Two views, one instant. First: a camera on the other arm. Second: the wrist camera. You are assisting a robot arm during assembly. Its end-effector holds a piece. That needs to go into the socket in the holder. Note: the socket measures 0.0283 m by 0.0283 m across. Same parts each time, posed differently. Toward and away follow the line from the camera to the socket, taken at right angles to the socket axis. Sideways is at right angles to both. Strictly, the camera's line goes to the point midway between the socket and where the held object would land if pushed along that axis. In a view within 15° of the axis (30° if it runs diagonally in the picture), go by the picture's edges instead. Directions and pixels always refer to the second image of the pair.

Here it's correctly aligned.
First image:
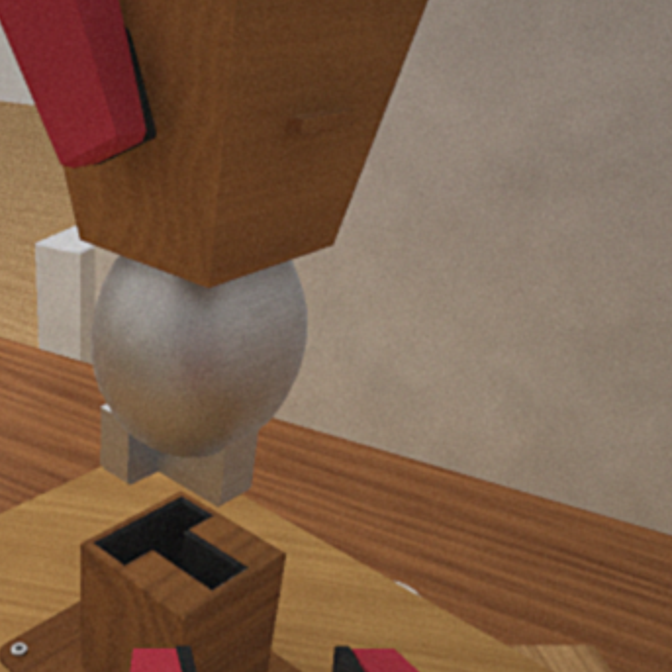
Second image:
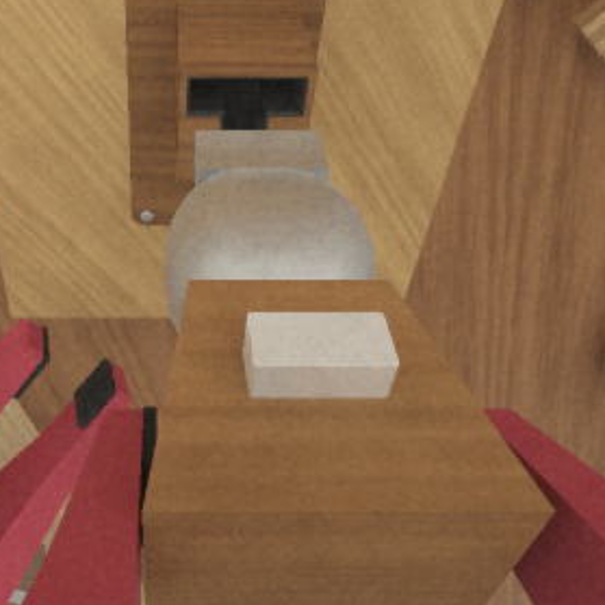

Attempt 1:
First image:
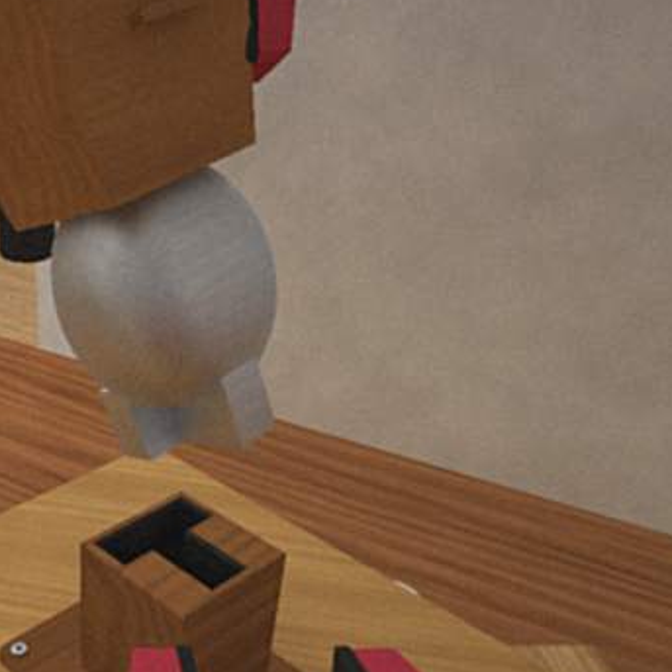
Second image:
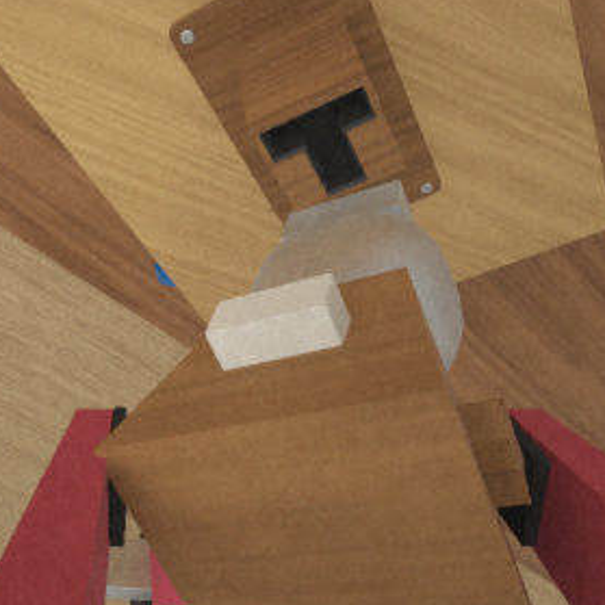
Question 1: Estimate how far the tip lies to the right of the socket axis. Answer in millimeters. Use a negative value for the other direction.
+1.0
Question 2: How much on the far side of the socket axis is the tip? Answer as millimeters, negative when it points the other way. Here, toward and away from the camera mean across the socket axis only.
+5.6
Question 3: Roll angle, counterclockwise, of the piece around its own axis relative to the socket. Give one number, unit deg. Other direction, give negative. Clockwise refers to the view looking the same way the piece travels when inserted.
-1.2
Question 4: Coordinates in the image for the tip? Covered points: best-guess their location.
(362,243)
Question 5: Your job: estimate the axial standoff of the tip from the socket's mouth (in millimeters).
33.8

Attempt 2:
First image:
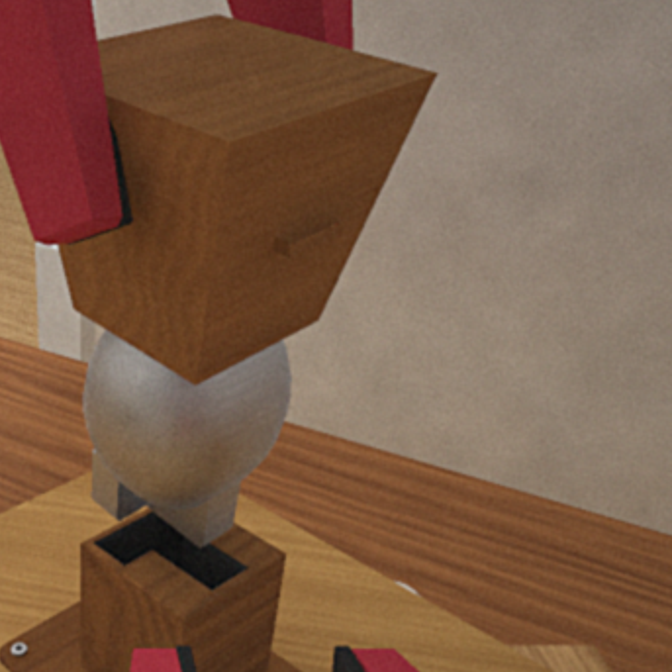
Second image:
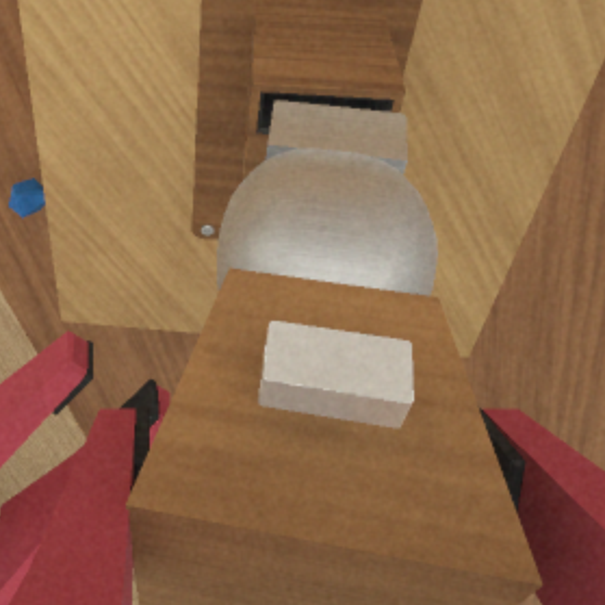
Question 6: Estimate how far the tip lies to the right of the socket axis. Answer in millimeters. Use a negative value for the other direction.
+2.7
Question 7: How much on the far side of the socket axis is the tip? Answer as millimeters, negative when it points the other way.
-4.5
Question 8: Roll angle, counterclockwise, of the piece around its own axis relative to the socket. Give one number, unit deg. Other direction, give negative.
0.0
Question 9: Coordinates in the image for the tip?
(329,152)
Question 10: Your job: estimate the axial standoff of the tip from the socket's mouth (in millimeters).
8.1

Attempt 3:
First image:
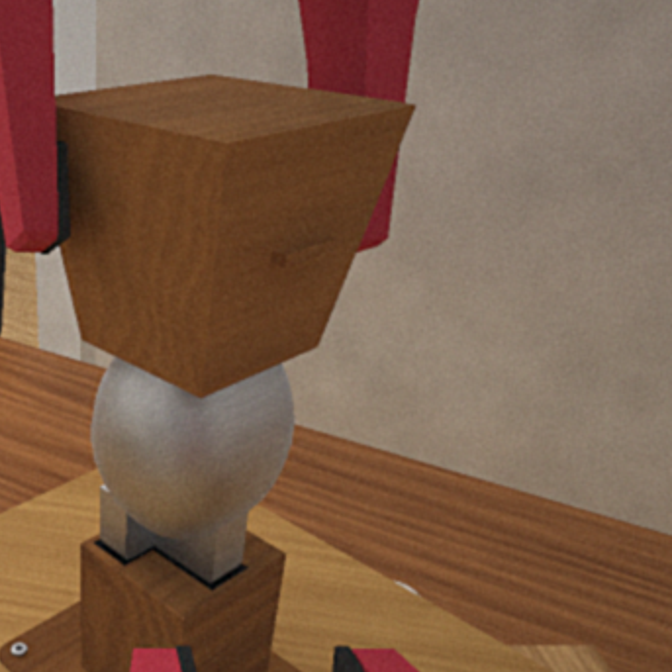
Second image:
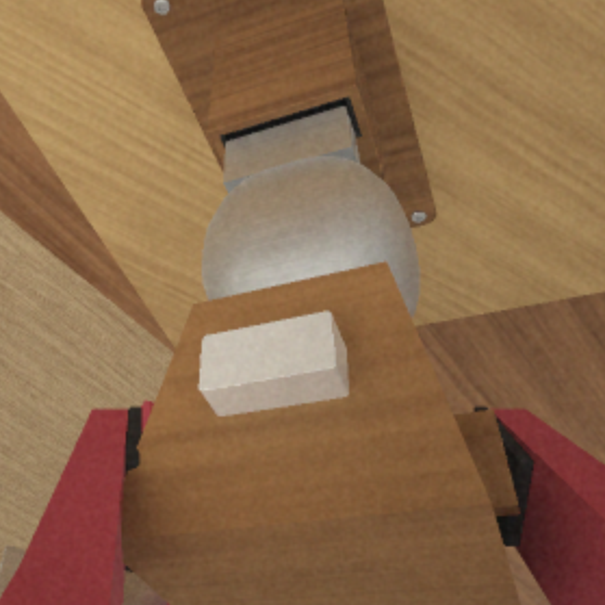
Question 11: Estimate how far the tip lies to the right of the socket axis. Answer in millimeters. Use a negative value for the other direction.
0.0
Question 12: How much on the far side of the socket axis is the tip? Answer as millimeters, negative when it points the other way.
0.0
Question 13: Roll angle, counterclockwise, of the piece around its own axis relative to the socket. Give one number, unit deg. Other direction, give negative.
0.0
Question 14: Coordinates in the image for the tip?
(301,167)
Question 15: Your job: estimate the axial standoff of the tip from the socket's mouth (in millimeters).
0.2

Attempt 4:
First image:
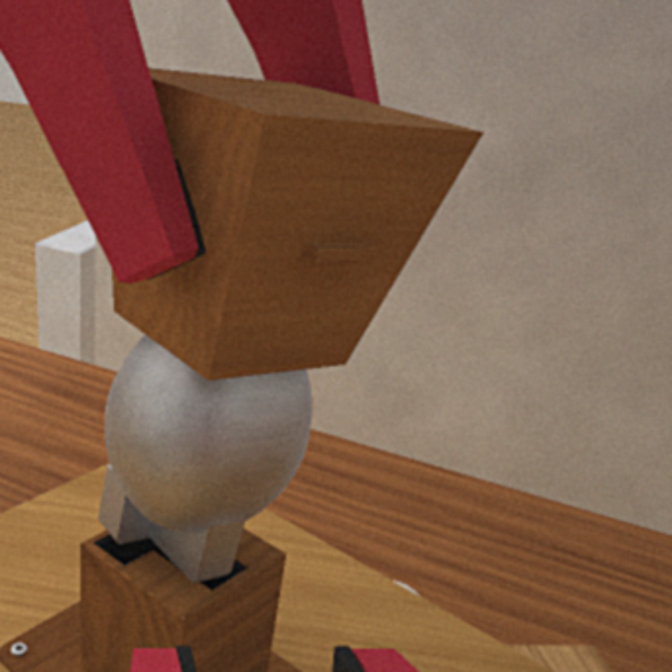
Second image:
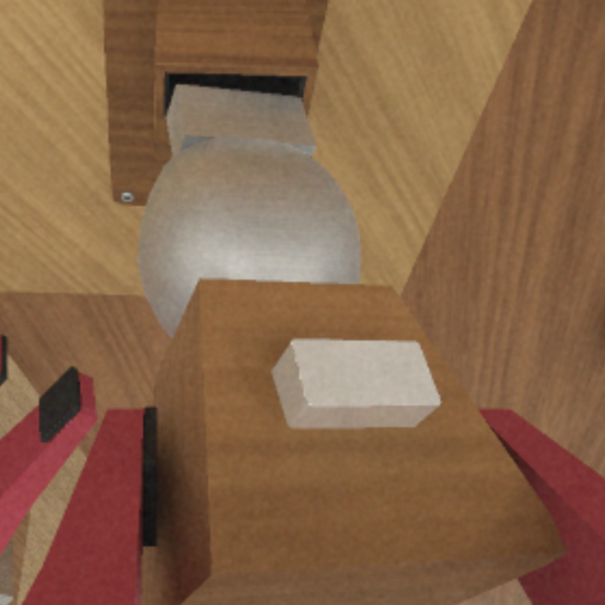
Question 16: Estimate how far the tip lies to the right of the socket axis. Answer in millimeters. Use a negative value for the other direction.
-2.1
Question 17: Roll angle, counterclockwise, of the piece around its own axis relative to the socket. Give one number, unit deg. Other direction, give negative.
-11.4
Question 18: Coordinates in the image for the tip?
(220,135)
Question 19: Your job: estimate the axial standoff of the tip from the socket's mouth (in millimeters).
1.9
